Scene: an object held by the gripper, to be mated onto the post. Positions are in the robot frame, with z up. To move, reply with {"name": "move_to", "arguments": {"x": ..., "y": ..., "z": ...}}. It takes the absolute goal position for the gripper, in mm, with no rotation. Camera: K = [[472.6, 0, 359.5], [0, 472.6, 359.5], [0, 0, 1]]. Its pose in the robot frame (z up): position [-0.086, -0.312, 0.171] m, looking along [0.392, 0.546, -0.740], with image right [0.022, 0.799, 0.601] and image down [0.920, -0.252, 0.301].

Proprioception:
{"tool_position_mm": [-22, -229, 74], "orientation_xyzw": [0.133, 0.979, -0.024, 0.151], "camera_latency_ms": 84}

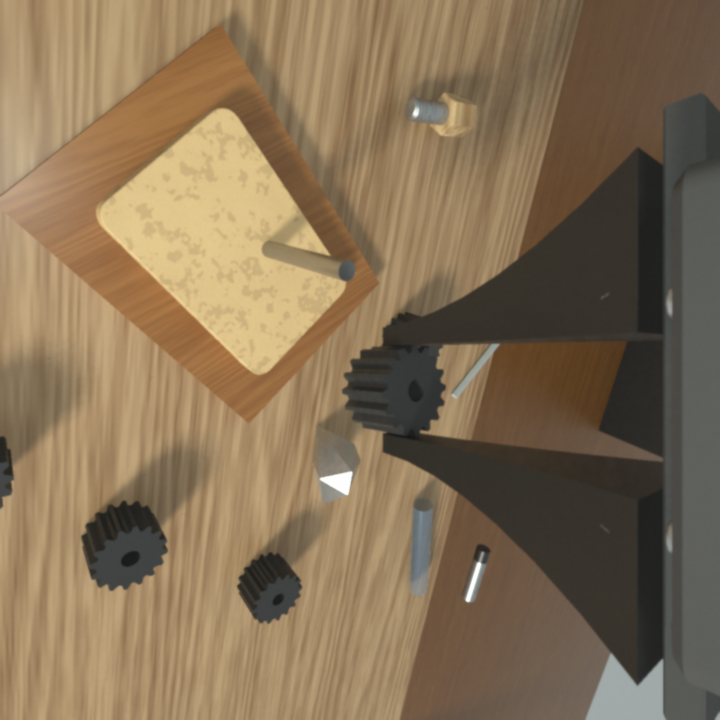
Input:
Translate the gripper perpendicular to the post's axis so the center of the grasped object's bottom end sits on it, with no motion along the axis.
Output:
{"name": "move_to", "arguments": {"x": -59, "y": -234, "z": 74}}
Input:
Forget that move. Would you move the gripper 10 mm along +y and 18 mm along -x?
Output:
{"name": "move_to", "arguments": {"x": -40, "y": -219, "z": 74}}
